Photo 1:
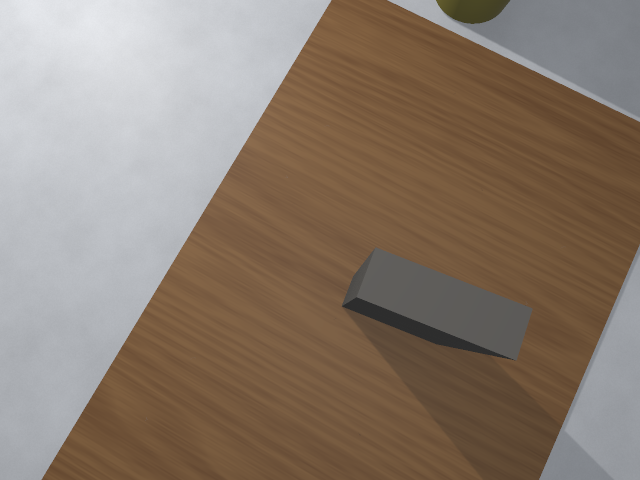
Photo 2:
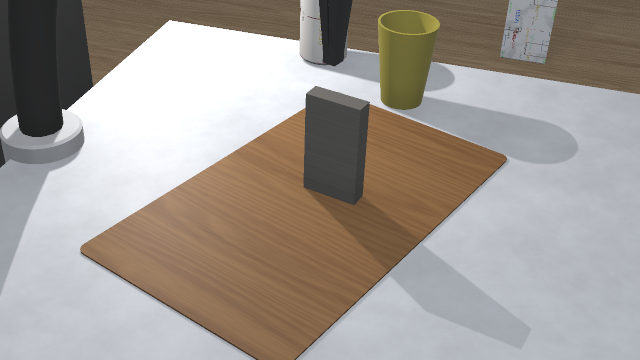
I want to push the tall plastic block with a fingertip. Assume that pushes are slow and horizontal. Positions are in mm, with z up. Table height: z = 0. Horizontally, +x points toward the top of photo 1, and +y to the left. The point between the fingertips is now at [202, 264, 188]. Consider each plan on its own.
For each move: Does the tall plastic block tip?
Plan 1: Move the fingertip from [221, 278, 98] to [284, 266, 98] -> Yes
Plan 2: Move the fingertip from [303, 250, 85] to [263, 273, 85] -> Yes
